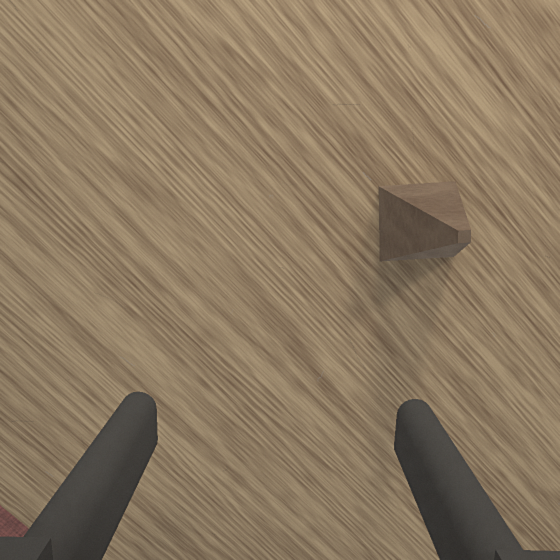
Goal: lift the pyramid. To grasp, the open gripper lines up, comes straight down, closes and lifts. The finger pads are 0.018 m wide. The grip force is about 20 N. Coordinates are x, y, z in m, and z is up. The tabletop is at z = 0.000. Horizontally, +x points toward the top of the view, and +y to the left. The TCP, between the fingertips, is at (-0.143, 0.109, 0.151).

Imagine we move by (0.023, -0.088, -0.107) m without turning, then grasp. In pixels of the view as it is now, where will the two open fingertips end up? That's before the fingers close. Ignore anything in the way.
(393, 265) and (523, 269)

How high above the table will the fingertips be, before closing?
0.044 m

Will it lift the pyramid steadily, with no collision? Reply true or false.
false

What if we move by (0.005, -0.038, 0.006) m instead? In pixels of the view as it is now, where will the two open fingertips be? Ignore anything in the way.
(300, 415) and (549, 422)

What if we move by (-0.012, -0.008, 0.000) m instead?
(190, 459) and (420, 465)

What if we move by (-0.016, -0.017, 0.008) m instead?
(220, 492) and (464, 498)

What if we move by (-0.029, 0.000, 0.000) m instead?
(165, 513) and (388, 519)

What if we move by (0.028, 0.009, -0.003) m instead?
(121, 317) and (361, 323)
